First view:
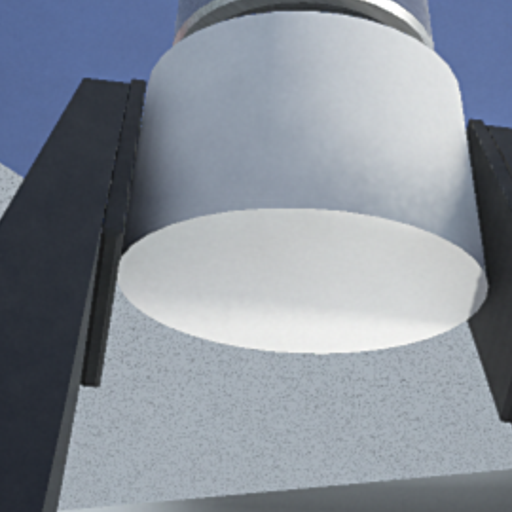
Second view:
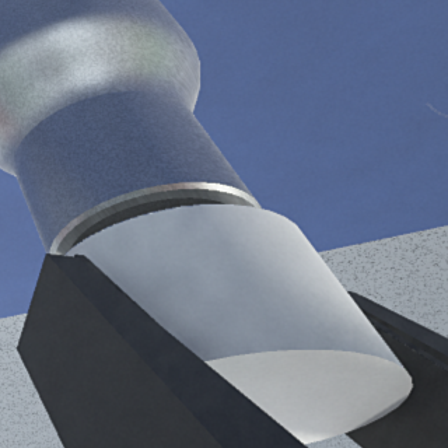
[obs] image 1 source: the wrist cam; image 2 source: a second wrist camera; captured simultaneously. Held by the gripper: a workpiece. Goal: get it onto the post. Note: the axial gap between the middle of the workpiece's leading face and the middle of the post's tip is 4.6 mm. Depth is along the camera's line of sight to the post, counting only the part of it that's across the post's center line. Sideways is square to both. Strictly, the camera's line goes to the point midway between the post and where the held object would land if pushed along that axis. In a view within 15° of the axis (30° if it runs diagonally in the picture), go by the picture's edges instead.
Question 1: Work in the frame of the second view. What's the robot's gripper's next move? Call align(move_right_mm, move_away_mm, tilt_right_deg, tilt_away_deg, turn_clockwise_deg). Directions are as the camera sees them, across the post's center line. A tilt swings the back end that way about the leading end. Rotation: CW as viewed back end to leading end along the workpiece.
align(0.0, 0.0, 0, 0, 0)
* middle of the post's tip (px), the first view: (302, 67)
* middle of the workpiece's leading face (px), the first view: (302, 102)
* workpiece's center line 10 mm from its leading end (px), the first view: (301, 188)
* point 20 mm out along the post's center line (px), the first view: (302, 242)
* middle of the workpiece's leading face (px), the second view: (168, 271)
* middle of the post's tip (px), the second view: (153, 245)
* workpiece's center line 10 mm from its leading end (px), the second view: (202, 335)
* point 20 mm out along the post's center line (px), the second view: (224, 374)
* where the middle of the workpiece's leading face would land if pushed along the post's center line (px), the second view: (153, 245)
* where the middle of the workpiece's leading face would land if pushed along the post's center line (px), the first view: (302, 67)
